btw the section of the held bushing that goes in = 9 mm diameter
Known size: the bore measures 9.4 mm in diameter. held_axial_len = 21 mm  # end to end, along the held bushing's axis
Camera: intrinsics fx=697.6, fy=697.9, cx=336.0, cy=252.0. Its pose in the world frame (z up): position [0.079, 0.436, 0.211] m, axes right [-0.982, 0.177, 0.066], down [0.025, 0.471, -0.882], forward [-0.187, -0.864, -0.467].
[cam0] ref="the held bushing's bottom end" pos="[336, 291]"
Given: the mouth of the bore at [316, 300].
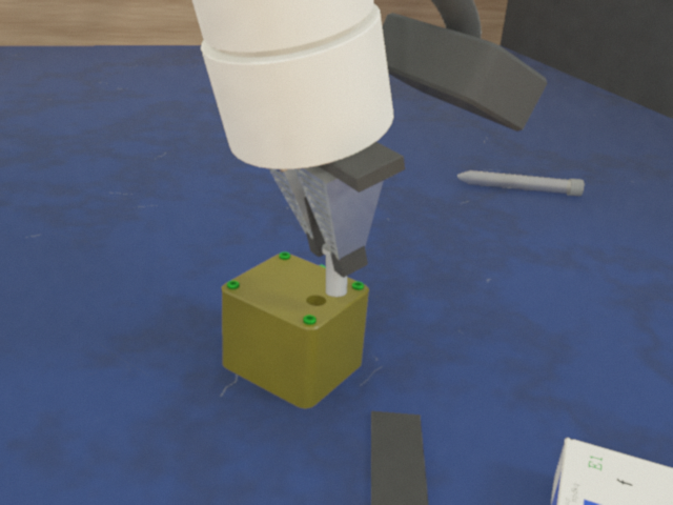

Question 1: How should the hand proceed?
Swing the held bushing's rear end 3 degrees right and 5 degrees closer to the camera, pivoting on its tip. Shift the held bushing 0.85 cm left and 1.07 cm farther from the camera. Then push it straight in.
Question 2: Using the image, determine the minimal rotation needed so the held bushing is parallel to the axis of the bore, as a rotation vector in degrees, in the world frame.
[-6, -2, 0]
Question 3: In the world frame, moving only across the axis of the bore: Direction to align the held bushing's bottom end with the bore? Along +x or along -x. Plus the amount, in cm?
+x, 0.62 cm
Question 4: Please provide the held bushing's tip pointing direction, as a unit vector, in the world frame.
[-0.03, 0.10, -0.99]
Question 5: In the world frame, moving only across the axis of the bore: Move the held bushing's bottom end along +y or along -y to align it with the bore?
-y
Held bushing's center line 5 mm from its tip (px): [336, 281]
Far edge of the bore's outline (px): [316, 295]
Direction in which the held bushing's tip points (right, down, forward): [-0.01, 0.92, 0.39]
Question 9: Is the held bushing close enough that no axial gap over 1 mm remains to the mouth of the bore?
No
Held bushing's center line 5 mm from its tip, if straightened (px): [336, 281]
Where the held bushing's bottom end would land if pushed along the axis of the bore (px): [334, 314]
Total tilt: 6 degrees
